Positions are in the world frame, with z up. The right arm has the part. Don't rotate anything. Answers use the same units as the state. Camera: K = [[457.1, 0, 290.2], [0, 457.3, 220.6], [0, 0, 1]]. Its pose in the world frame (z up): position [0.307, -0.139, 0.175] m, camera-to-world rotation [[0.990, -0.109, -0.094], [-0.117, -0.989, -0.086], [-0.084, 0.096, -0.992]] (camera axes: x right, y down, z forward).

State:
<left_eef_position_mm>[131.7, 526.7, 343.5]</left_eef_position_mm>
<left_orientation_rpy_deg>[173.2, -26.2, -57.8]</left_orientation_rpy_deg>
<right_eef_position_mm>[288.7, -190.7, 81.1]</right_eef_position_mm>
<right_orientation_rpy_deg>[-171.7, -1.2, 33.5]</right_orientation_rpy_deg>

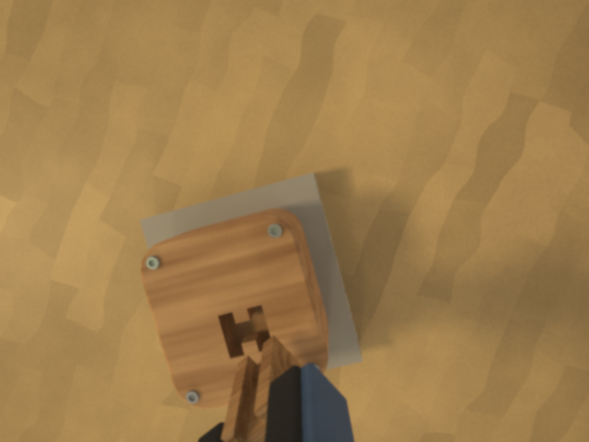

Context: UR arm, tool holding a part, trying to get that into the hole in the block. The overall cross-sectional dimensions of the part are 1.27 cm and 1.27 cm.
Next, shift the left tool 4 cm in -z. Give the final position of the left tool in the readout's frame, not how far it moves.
[131.7, 526.7, 303.5]
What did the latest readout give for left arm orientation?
[173.2, -26.2, -57.8]
